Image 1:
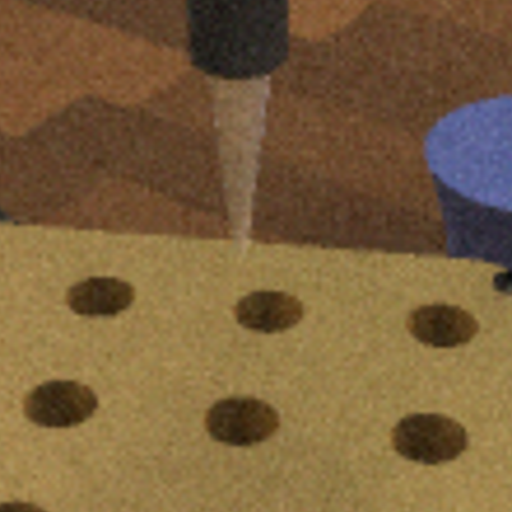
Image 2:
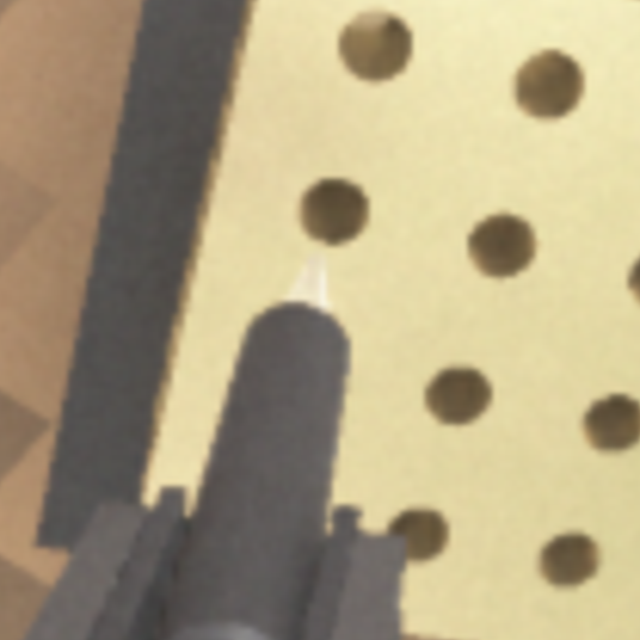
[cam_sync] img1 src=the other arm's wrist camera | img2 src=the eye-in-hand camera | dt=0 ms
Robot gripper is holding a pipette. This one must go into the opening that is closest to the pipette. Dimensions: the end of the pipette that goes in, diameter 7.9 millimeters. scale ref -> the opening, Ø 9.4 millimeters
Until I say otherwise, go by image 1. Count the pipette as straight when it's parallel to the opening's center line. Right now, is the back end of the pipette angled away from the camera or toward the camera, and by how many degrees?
Away from the camera, 6.5 degrees
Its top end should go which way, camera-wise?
Toward the camera.
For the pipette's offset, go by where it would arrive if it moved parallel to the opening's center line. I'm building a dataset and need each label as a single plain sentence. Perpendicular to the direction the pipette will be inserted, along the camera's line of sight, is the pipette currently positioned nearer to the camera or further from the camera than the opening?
It is positioned further from the camera.
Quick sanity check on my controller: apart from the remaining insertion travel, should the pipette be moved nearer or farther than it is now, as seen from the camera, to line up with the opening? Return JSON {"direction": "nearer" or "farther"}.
{"direction": "nearer"}
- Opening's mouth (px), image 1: (268, 310)
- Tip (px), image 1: (240, 253)
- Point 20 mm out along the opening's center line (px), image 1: (267, 178)
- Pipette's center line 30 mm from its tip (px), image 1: (238, 29)
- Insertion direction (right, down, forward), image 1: [0.03, 0.78, 0.62]
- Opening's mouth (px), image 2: (334, 211)
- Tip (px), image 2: (316, 259)
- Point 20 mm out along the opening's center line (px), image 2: (340, 274)
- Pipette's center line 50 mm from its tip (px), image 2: (273, 456)
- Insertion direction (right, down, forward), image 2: [-0.13, -0.37, 0.92]
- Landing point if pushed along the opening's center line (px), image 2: (314, 236)
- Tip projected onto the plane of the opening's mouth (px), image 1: (241, 301)
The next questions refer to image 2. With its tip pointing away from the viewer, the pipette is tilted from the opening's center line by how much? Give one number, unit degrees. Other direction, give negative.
+1.2
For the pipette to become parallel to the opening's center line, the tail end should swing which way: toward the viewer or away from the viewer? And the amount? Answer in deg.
Away, 1.2 degrees
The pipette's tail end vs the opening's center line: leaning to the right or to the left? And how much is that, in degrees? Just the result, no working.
Left, 6.3 degrees
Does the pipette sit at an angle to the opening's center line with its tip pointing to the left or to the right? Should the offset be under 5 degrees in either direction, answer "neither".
Right
